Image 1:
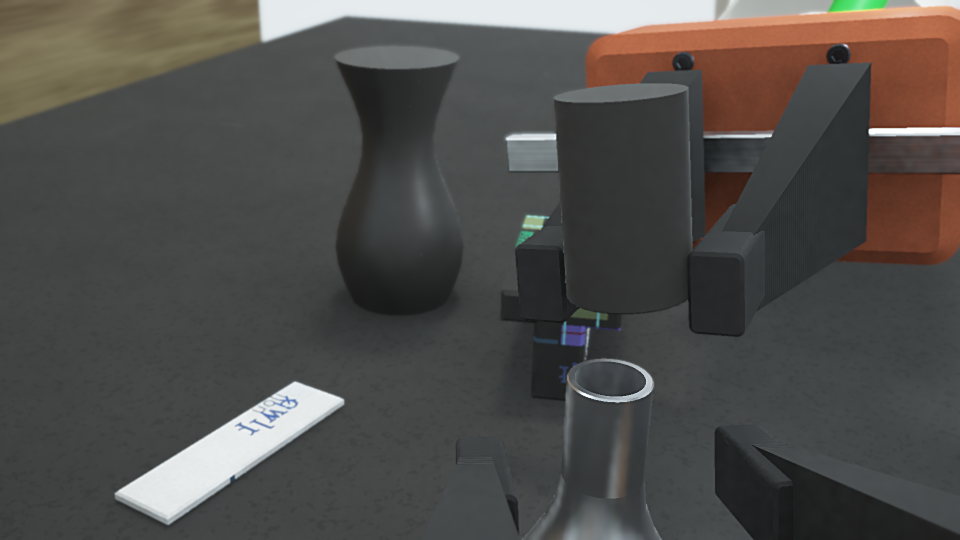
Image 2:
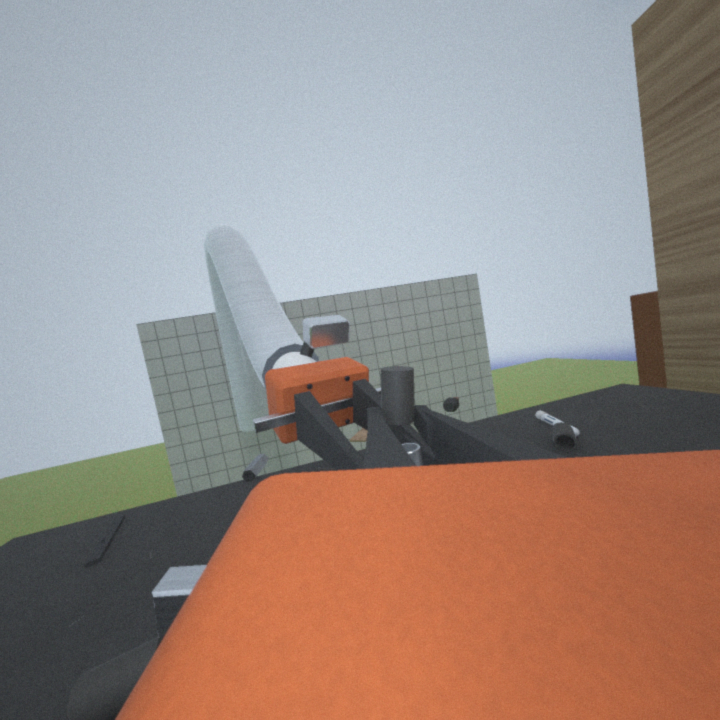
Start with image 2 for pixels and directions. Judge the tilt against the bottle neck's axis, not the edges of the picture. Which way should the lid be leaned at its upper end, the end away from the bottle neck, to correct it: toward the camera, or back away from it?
Back away from it
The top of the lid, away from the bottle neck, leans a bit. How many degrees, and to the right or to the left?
9° to the right
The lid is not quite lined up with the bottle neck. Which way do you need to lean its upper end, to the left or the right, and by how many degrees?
To the left, 9°
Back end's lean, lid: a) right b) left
a
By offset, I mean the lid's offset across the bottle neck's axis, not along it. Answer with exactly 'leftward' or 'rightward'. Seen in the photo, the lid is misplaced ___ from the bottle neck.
leftward
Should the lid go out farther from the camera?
No
